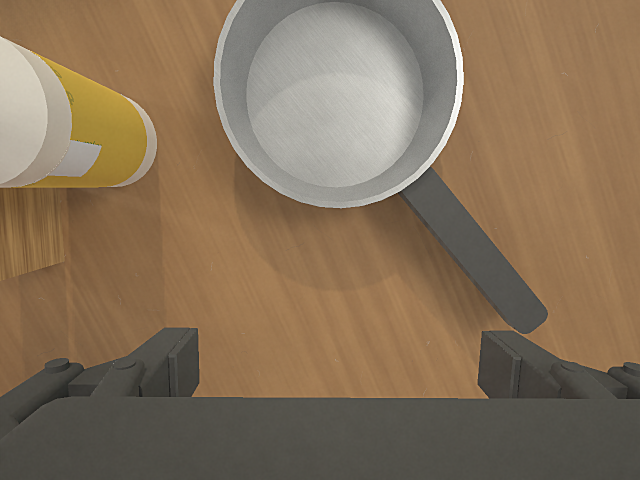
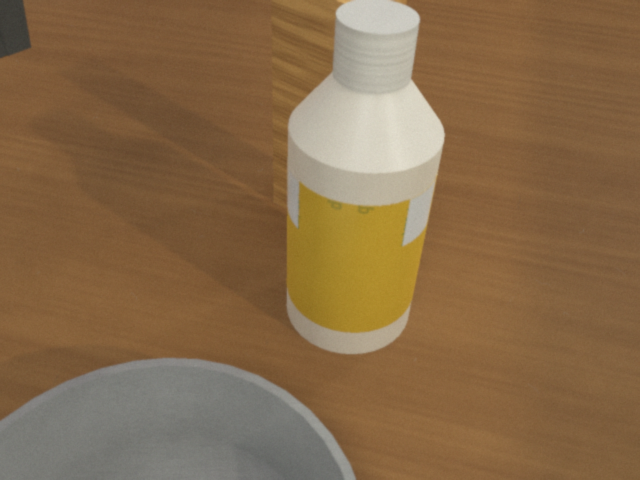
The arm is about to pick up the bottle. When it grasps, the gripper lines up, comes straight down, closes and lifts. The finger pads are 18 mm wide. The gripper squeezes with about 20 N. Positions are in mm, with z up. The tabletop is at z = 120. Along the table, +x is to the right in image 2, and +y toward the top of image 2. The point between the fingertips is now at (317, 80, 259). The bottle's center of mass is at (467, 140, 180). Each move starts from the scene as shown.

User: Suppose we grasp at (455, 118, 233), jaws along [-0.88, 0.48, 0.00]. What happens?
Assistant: It slips out as the fingers close.

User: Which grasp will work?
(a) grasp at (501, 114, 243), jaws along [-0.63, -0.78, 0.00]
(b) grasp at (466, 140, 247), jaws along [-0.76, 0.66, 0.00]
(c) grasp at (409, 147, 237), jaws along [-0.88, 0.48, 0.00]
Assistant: (b)

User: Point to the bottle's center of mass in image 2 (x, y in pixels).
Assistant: (357, 210)
